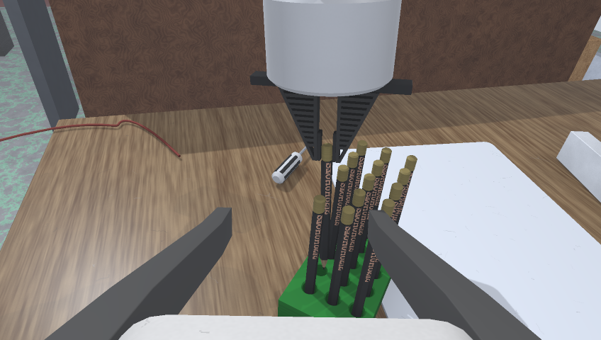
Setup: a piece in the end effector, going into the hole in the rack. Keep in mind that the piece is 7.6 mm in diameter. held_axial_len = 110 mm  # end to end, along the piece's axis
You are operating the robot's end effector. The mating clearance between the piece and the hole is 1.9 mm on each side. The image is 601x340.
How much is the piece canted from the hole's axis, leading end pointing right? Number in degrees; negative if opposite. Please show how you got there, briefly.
Leading end at (323, 269)
50 mm back along its center line: (325, 219)
If it were straight, that would be at (330, 223)
The difference has a component of 5.6 px left
At about 1.4 px/mm, that's 5.6 / 1.4 = 4.0 mm
Its upper end leans asin(4.0 / 50) = 5° that way, so its leading end points right
Answer: 5
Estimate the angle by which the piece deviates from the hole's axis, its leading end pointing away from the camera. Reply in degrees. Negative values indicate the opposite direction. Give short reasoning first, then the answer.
Leading end at (323, 269)
50 mm back along its center line: (325, 219)
If it were straight, that would be at (330, 223)
The difference has a component of 4.4 px away from the camera
At about 0.96 px/mm, that's 4.4 / 0.96 = 4.6 mm
Its upper end leans asin(4.6 / 50) = 5° that way, so its leading end points towards the camera
Answer: -5
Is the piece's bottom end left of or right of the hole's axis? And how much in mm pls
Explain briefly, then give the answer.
Leading end at (323, 269), hole at (320, 269)
Gap along the axis ≈ 1.2 mm
Pushed straight in, it lands at (323, 270)
Its miss has a component of 3.1 px right
Scale that way ≈ 1.26 px/mm
Offset = 3.1 / 1.26 = 2.5 mm
Answer: Right, 2.5 mm
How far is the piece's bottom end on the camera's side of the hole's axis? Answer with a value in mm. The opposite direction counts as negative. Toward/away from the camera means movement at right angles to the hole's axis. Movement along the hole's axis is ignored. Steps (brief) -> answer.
Leading end at (323, 269), hole at (320, 269)
Gap along the axis ≈ 1.2 mm
Pushed straight in, it lands at (323, 270)
Its miss has a component of 0.3 px towards the camera
Scale that way ≈ 1.0 px/mm
Offset = 0.3 / 1.0 = 0.3 mm
Answer: 0.3
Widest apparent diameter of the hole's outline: 14 px
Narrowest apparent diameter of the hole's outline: 11 px
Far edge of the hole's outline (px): (321, 264)
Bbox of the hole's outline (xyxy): [313, 263, 327, 275]
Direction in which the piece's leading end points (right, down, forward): [0.01, 0.86, 0.51]
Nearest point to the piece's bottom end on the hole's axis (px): (320, 268)
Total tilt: 7°
